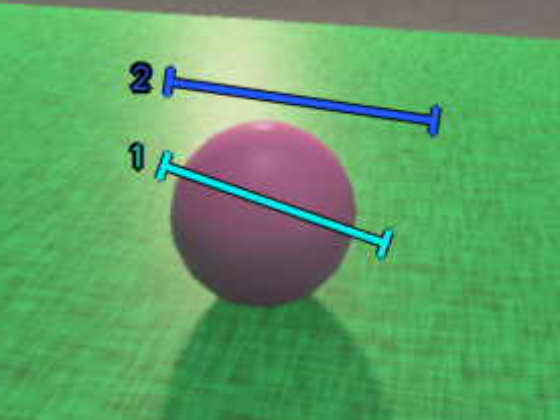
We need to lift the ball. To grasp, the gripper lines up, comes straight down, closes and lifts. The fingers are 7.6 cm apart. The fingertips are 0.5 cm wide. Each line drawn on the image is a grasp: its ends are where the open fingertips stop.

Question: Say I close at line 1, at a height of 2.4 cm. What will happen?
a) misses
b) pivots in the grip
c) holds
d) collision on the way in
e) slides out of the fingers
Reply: c
